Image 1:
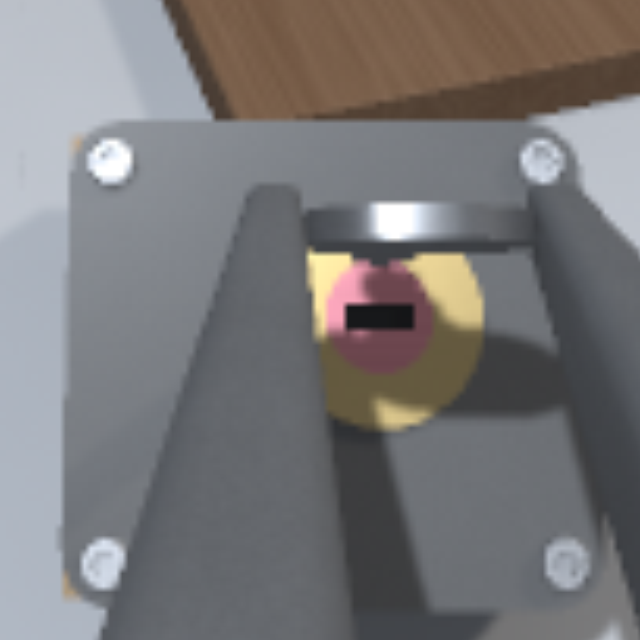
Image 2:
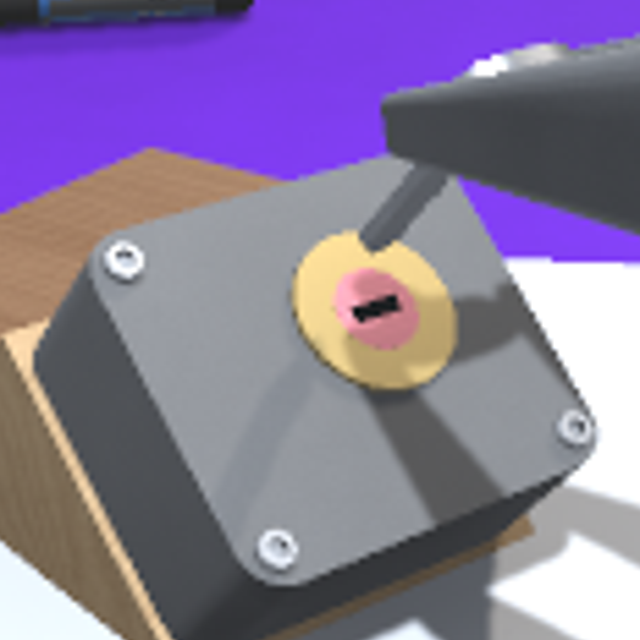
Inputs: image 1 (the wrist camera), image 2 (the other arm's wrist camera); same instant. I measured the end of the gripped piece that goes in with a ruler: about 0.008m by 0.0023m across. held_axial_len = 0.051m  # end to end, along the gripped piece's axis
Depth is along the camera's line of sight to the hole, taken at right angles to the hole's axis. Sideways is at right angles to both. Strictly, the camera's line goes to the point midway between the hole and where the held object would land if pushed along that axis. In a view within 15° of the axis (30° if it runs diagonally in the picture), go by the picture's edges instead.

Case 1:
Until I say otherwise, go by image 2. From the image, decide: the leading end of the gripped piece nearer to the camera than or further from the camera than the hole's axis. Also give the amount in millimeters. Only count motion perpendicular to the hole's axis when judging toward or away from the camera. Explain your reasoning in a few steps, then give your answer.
Tip at [373, 245], hole at [376, 308]
Gap along the axis ≈ 7.8 mm
Pushed straight in, it lands at [352, 270]
Its miss has a component of 13.6 px further from the camera
Scale that way ≈ 5.13 px/mm
Offset = 13.6 / 5.13 = 2.7 mm
Answer: 2.7 mm further
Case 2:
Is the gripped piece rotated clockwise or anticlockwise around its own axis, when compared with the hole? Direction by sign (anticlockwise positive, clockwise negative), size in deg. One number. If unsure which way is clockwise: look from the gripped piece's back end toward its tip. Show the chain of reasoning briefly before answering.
Across its tip, its midline runs from [370, 239] to [377, 252]
Matched to the hole, that would run from [370, 239] to [377, 252]
So it's rolled about 0°
Answer: 0
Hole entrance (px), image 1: [379, 316]
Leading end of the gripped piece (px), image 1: [379, 254]
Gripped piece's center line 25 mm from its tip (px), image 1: [401, 240]
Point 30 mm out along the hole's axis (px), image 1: [404, 306]
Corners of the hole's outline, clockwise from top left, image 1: [345, 303], [412, 303], [413, 328], [346, 328]
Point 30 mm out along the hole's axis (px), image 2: [464, 209]
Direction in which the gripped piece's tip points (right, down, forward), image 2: [-0.51, 0.40, 0.76]
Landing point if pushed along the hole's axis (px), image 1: [374, 258]
